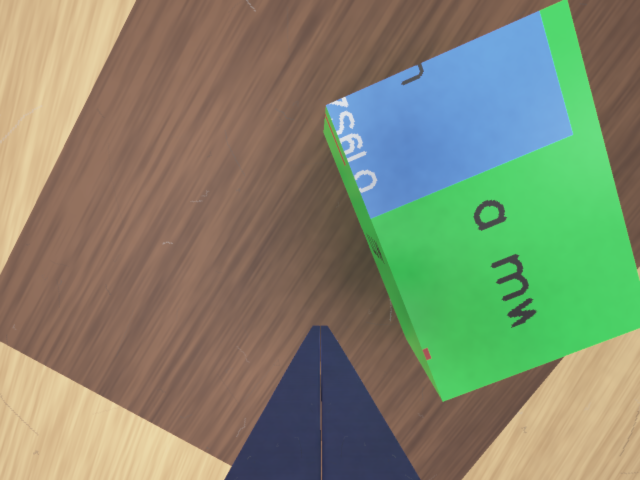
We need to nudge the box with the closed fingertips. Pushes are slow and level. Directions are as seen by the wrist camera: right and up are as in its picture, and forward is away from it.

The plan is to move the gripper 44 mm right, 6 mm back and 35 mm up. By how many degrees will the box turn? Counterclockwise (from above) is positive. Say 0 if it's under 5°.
0

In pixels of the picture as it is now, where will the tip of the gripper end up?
(457, 236)

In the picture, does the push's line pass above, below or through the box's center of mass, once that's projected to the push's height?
Through it
